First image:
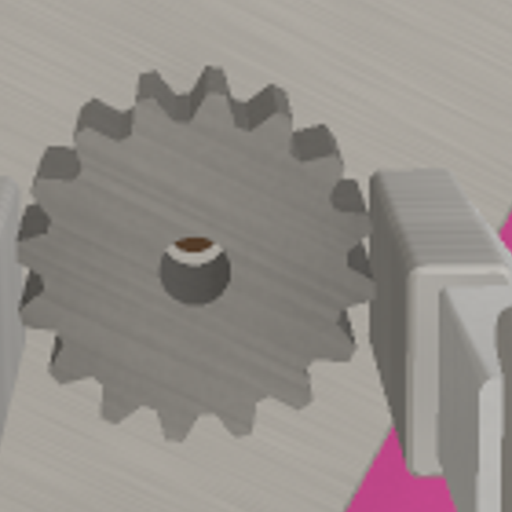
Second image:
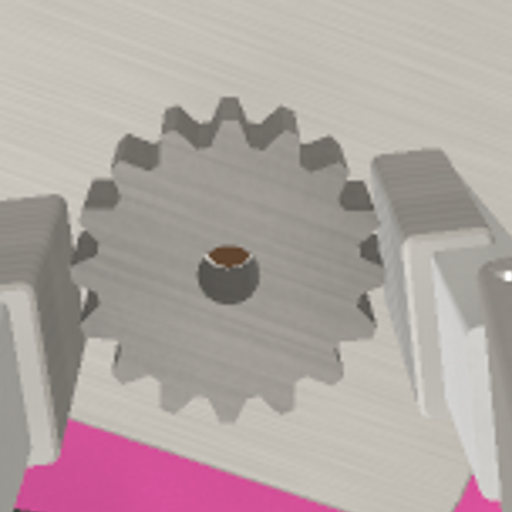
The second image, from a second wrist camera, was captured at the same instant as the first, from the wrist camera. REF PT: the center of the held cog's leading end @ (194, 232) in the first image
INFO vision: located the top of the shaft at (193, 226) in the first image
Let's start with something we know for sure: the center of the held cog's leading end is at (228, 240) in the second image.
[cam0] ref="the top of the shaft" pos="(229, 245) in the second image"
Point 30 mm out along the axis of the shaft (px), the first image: (194, 329)
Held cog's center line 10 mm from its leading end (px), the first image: (194, 263)
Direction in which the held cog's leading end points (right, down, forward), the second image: [0.00, -0.22, 0.97]
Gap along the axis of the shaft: 0 mm
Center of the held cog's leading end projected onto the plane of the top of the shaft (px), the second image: (228, 240)
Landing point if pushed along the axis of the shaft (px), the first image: (194, 232)

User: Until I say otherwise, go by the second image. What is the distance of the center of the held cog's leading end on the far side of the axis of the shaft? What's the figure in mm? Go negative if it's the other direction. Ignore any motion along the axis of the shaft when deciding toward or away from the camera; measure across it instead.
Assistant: -1

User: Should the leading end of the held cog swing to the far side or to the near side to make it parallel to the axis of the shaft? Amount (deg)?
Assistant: 0°
